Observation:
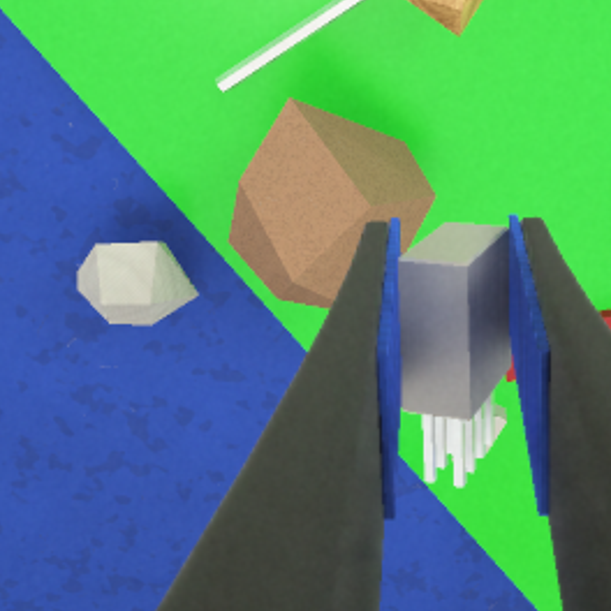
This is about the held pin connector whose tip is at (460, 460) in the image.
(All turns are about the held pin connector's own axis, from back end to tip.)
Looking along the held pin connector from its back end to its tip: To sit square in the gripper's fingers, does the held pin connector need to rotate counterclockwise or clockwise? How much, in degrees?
21° counterclockwise
